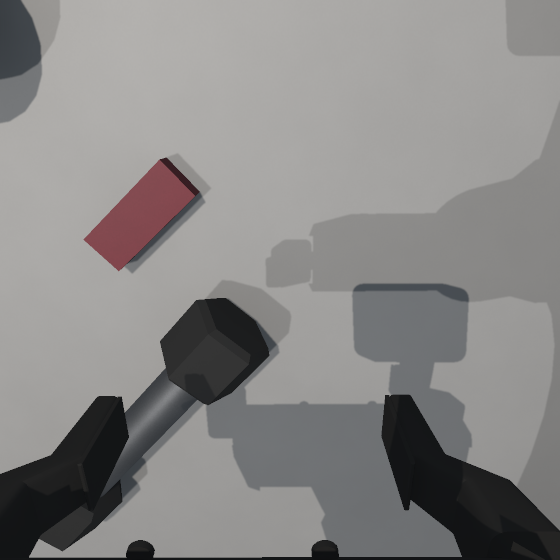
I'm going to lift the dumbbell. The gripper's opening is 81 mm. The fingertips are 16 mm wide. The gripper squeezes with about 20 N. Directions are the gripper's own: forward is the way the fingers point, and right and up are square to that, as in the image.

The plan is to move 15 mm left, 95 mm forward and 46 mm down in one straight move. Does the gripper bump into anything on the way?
Yes

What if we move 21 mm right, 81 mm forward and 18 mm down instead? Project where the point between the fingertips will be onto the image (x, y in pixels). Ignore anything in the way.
[307, 338]

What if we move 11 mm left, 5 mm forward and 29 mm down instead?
[227, 474]

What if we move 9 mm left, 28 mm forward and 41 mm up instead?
[228, 265]

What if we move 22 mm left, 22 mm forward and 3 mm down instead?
[199, 382]

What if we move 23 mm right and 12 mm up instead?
[327, 382]
